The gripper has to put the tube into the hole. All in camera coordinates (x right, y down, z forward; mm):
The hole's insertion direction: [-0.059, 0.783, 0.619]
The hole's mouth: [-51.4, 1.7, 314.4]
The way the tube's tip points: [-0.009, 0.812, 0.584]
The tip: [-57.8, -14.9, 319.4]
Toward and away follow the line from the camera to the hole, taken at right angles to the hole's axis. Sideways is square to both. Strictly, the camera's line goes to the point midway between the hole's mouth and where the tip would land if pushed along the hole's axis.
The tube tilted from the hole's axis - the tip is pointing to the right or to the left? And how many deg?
Right, 2°
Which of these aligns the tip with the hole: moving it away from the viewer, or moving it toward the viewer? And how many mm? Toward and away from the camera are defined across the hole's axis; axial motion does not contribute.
Toward, 15.2 mm
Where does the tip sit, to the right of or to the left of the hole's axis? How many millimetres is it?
Left, 4.5 mm
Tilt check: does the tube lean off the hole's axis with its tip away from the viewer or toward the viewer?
Toward
